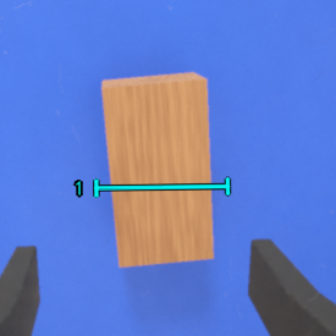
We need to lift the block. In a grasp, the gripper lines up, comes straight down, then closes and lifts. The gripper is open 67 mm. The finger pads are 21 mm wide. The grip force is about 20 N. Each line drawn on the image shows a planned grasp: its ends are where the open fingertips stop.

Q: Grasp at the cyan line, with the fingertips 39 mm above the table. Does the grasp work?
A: No
